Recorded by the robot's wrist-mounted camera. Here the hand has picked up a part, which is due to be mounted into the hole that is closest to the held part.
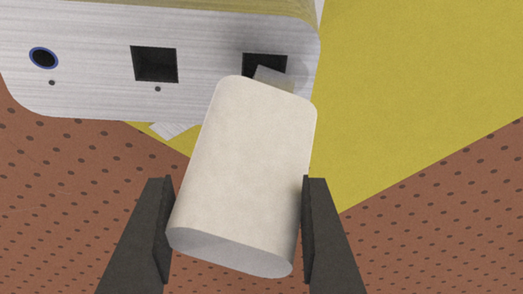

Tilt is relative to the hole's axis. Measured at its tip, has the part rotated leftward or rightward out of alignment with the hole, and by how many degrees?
Rightward, 11°
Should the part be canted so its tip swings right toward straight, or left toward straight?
Left
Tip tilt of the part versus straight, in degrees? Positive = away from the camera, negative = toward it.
-4°
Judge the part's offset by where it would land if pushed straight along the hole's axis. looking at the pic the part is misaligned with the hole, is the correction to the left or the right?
to the left
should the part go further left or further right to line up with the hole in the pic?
further left
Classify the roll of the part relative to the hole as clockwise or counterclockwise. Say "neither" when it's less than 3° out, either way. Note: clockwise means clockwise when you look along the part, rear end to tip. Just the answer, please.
Clockwise
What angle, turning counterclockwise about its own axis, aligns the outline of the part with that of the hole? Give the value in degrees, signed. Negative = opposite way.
13
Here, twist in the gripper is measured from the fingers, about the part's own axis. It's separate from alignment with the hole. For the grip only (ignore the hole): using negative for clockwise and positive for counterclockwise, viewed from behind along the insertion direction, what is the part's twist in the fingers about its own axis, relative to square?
-17°
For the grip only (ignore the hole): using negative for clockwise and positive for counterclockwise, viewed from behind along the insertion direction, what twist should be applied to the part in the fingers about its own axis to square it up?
17°
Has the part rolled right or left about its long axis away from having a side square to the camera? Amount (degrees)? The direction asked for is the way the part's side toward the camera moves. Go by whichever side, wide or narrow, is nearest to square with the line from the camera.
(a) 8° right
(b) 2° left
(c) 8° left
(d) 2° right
a
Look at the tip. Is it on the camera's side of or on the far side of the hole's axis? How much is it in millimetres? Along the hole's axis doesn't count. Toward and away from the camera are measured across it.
2 mm to the far side
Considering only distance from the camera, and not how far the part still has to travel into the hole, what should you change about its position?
Move it closer to the camera
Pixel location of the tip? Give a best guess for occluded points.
(271, 83)
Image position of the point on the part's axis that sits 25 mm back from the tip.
(256, 142)
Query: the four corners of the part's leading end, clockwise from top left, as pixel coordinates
(259, 64), (294, 77), (282, 101), (249, 89)
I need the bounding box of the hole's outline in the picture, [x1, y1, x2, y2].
[242, 54, 285, 88]
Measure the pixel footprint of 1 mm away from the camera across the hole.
2.4
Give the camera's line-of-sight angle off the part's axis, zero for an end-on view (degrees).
45
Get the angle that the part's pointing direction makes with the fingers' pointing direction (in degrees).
12
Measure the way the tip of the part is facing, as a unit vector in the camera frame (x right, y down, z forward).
[0.19, -0.78, 0.60]
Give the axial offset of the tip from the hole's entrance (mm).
4
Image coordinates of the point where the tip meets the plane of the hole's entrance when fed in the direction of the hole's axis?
(271, 76)
